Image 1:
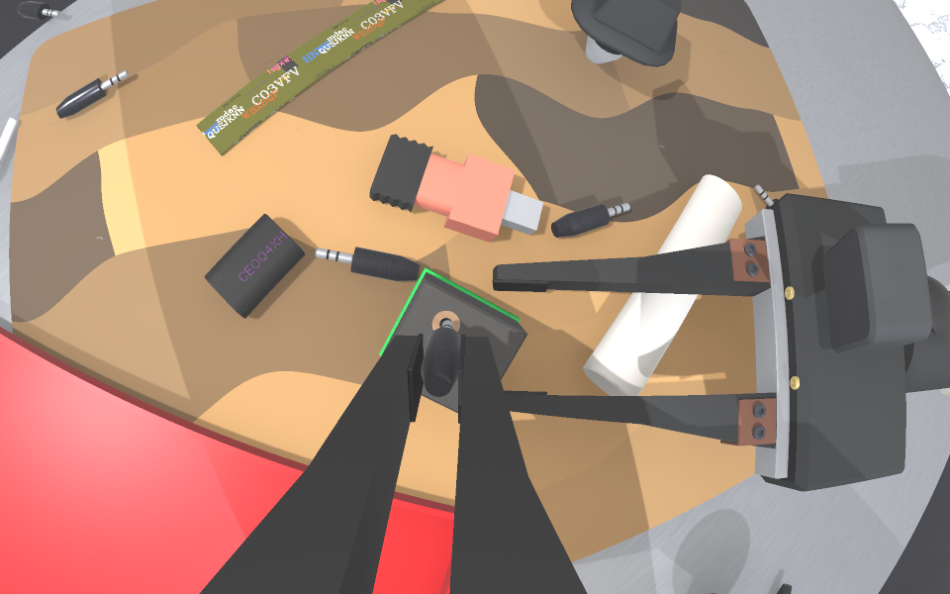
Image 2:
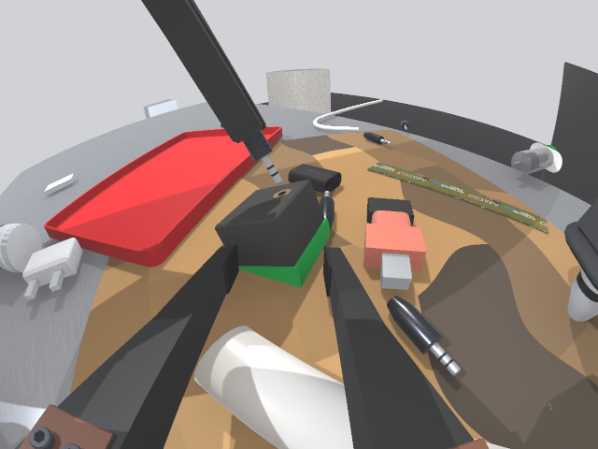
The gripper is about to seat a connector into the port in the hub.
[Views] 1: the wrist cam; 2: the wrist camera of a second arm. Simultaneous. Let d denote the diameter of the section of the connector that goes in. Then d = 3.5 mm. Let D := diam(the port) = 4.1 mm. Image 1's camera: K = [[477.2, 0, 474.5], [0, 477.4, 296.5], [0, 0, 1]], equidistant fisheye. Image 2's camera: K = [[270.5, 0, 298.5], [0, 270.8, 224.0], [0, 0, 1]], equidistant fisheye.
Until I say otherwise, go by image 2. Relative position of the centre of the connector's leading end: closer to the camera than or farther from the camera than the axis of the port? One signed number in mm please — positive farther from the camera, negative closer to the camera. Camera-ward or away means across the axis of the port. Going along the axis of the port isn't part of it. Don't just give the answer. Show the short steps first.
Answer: Leading end at (279, 182), port at (282, 193)
Gap along the axis ≈ 5.2 mm
Pushed straight in, it lands at (283, 192)
Its miss has a component of 0.4 px closer to the camera
Scale that way ≈ 0.66 px/mm
Offset = 0.4 / 0.66 = 0.6 mm
Answer: -0.6

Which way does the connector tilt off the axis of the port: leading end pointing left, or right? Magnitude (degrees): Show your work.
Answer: Leading end at (279, 182)
20 mm back along its center line: (256, 144)
If it were straight, that would be at (262, 141)
The difference has a component of 6.8 px left
At about 2.32 px/mm, that's 6.8 / 2.32 = 2.9 mm
Its back end leans asin(2.9 / 20) = 8° that way, so its leading end points right
Answer: Right, 8°

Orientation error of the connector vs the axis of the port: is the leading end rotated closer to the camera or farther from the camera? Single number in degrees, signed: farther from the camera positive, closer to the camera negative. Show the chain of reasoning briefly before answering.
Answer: If it were straight, the connector would be seen about 75° from end-on
It's seen about 81° from end-on
Its back end leans 81 - 75 = 6° farther from the camera, so its leading end points closer to the camera
Answer: -6
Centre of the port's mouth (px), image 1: (446, 324)
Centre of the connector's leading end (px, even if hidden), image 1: (448, 325)
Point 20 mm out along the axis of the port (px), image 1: (447, 339)
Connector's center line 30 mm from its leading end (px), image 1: (440, 369)
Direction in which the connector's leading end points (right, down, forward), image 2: [0.49, 0.81, 0.33]
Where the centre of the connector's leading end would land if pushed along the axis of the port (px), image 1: (447, 321)
